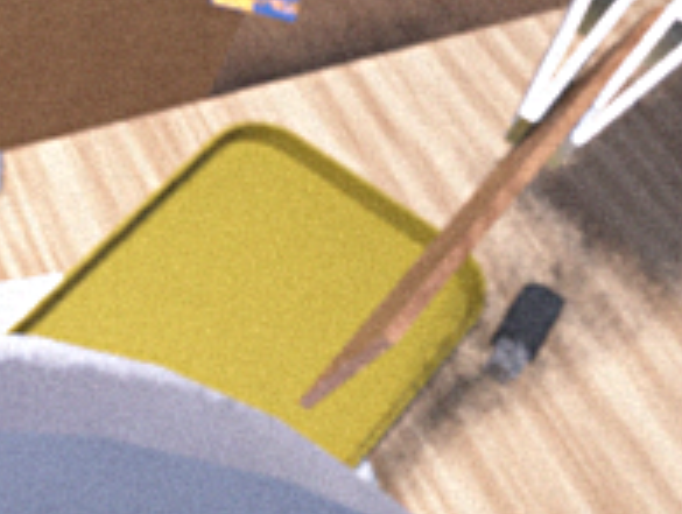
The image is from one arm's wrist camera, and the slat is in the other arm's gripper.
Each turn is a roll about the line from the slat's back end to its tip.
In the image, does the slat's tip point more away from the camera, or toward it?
toward
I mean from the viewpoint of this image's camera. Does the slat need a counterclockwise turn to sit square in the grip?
yes
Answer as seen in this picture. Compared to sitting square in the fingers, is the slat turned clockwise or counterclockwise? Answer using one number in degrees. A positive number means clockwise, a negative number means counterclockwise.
7
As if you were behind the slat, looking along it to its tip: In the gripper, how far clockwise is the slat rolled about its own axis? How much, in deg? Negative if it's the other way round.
-7
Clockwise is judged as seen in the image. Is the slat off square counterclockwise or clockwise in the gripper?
clockwise
